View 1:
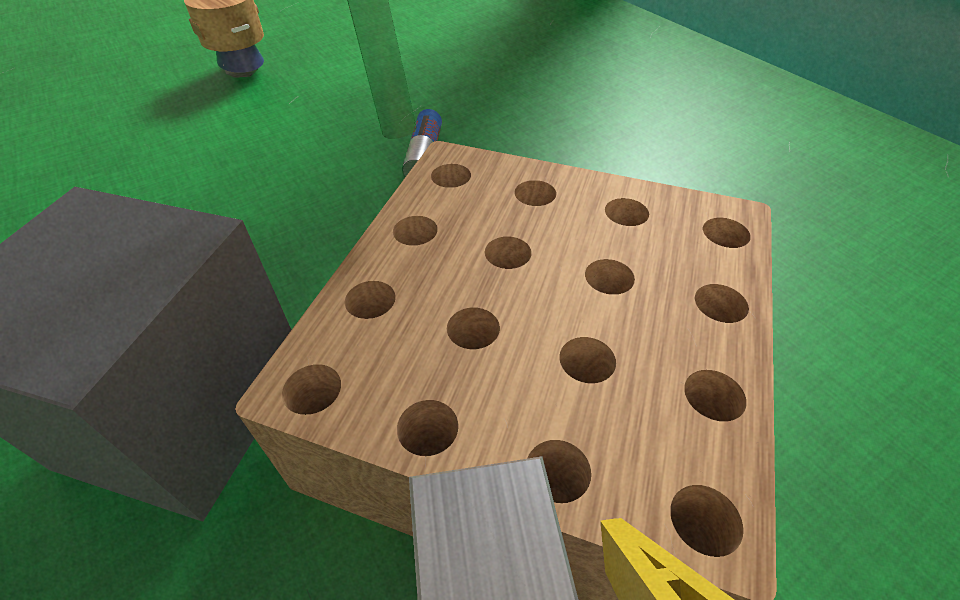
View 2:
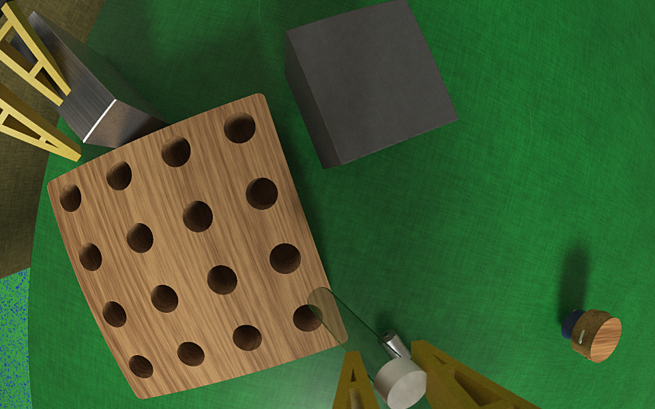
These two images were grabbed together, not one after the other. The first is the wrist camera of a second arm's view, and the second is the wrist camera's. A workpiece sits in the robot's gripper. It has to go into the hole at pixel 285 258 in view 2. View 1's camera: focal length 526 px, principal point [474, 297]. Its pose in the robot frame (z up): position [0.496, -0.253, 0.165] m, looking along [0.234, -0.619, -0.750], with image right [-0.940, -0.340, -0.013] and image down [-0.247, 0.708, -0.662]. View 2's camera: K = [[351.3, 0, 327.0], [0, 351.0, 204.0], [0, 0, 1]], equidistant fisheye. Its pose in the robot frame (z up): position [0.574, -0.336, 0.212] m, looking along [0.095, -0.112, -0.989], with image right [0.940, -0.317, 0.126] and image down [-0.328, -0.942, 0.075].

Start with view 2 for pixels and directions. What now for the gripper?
Tilt the workpiece's rear end 14.4° left and 8.4° closer to the camera, pivoting on its tip. Move the workpiece 11.6 mm left and 13.4 mm closer to the camera. Then push it straight in.

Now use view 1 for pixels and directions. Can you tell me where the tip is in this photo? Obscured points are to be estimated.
[400, 133]

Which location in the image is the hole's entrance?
[415, 230]

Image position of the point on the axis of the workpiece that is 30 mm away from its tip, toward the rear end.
[375, 31]

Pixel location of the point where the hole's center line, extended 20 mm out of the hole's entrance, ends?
[408, 181]

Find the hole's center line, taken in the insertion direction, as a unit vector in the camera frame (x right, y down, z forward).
[0.01, 0.66, 0.75]

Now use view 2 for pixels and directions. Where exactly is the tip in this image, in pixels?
[319, 298]

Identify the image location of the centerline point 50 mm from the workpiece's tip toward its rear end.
[380, 363]

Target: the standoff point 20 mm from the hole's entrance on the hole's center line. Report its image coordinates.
[285, 269]

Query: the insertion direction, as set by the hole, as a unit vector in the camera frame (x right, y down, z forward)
[-0.13, -0.08, 0.99]

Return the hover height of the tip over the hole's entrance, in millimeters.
26.1 mm

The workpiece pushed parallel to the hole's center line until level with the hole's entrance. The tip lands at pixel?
[313, 280]

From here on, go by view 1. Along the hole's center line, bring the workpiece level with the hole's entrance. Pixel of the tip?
[408, 198]
